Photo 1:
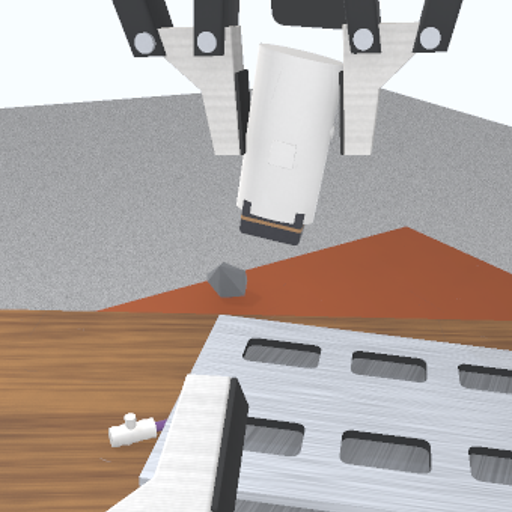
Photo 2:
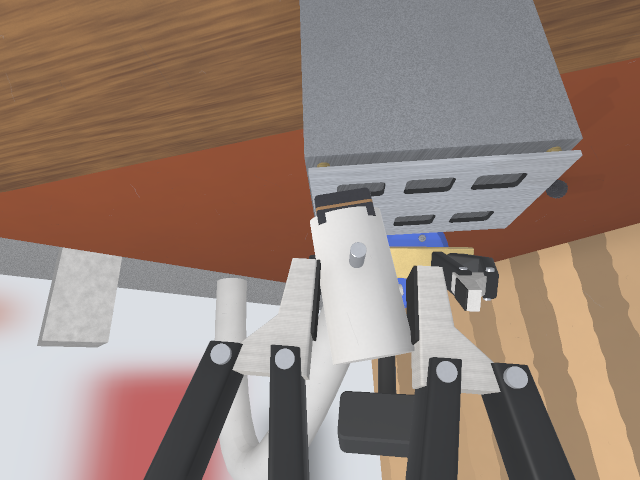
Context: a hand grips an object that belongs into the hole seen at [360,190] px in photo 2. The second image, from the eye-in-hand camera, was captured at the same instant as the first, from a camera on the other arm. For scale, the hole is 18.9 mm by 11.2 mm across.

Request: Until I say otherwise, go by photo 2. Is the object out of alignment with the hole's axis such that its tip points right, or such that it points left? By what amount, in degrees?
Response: 7° left
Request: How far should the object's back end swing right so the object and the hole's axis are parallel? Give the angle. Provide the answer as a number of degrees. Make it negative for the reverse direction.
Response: -7
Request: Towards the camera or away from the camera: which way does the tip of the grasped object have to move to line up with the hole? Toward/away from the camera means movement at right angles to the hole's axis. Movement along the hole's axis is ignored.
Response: away
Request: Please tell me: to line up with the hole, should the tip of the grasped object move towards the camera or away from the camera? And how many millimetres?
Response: 30.9 mm away
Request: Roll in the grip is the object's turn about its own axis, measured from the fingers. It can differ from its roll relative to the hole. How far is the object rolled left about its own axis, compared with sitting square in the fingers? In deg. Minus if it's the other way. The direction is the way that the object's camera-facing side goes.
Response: 0
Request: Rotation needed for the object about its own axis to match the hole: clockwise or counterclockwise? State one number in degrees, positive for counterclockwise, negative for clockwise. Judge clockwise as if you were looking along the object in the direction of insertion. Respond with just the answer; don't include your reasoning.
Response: 1
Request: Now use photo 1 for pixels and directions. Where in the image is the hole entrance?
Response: (282, 352)
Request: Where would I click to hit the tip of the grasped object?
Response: (271, 233)
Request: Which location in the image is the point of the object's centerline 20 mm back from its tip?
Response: (283, 163)
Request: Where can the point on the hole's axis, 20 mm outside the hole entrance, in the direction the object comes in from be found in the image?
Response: (286, 280)
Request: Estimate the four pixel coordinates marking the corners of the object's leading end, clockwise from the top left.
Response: (246, 221), (301, 235), (296, 246), (239, 232)
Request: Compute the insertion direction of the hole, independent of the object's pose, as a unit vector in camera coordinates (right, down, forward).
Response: [-0.09, 0.85, 0.52]
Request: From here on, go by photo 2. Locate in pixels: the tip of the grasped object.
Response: (341, 198)
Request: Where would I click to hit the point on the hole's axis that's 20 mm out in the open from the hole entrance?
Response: (365, 237)
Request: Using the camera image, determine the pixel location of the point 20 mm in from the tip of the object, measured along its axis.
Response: (354, 259)
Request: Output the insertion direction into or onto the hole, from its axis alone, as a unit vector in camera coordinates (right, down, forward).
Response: [-0.04, -0.93, 0.36]
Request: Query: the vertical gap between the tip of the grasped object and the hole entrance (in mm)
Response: 18.7
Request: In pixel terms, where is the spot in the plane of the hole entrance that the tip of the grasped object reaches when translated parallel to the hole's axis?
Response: (337, 146)
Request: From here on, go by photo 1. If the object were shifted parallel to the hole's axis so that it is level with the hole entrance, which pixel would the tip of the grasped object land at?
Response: (268, 294)
